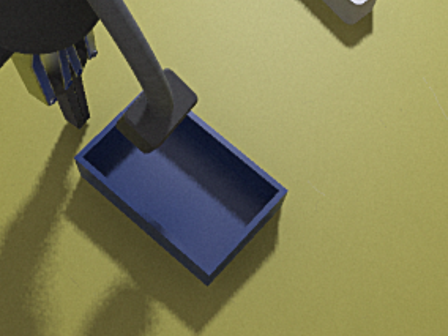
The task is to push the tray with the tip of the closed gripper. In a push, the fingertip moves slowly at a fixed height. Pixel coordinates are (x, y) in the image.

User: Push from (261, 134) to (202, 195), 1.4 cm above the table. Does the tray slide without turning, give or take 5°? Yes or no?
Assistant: No
